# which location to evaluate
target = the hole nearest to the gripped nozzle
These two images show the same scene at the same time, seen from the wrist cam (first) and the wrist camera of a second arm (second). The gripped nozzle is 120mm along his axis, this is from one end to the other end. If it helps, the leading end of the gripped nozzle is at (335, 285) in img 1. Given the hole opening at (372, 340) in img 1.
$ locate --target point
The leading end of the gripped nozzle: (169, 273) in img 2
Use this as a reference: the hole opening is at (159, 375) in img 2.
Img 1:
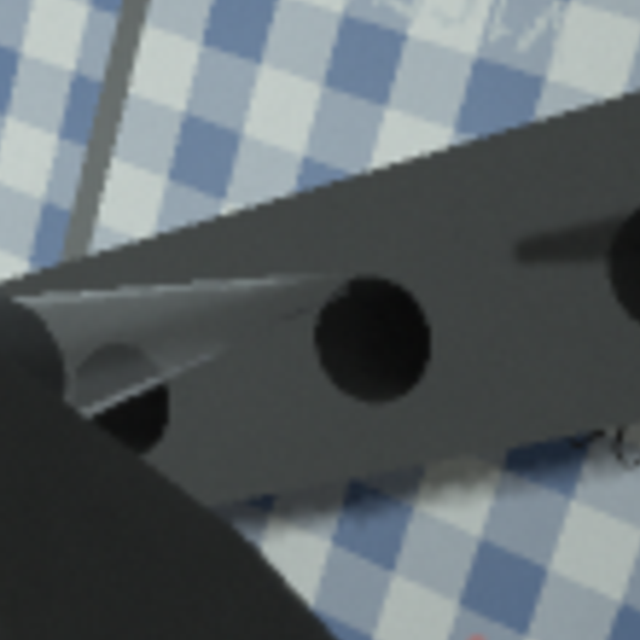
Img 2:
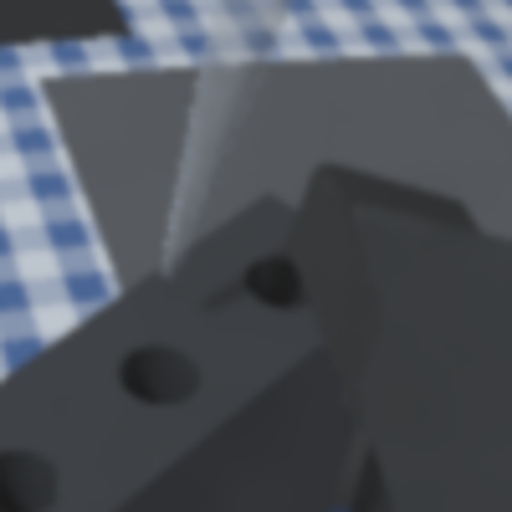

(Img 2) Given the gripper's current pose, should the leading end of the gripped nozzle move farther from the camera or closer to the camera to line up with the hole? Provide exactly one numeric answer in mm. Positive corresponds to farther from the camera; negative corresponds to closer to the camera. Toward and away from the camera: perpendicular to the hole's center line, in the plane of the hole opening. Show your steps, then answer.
Img 2: tip at (169, 273), hole at (159, 375)
Img 1: tip at (335, 285), hole at (372, 340)
Let g be the gap along the axis, d the offset away from img 2's camera, and s the offset to the right in img 2
s ≈ -0.8 mm
In img 2 it looks 12.4 mm out along the axis: 0.7 g + 0.72 d = 12.4
In img 1 it looks 1.6 mm out along the axis: 0.56 g - 0.68 d - 0.48 s = 1.6
Solving: g = 10.6 mm, d = 6.9 mm
Answer: -6.9

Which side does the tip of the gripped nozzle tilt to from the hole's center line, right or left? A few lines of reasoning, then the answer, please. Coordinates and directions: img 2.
Tip at (169, 273)
30 mm back along its center line: (233, 64)
If it were straight, that would be at (199, 72)
The difference has a component of 32.2 px right
At about 9.2 px/mm, that's 32.2 / 9.2 = 3.5 mm
Its rear end leans asin(3.5 / 30) = 7° that way, so its tip points left
Answer: Left

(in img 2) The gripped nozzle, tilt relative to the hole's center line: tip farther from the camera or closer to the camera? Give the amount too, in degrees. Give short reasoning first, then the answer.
Tip at (169, 273)
30 mm back along its center line: (233, 64)
If it were straight, that would be at (199, 72)
The difference has a component of 16.0 px farther from the camera
At about 5.06 px/mm, that's 16.0 / 5.06 = 3.2 mm
Its rear end leans asin(3.2 / 30) = 6° that way, so its tip points closer to the camera
Answer: Closer, 6°
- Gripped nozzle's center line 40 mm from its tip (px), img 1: (62, 357)
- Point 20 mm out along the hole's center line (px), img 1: (215, 374)
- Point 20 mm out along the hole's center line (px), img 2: (179, 254)
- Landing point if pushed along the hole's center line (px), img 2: (159, 335)
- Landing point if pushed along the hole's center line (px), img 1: (416, 268)

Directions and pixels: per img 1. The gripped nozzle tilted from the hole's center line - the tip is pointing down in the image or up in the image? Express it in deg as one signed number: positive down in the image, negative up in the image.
-2

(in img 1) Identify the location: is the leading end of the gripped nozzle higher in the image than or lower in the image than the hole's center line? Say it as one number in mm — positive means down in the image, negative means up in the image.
-4.8
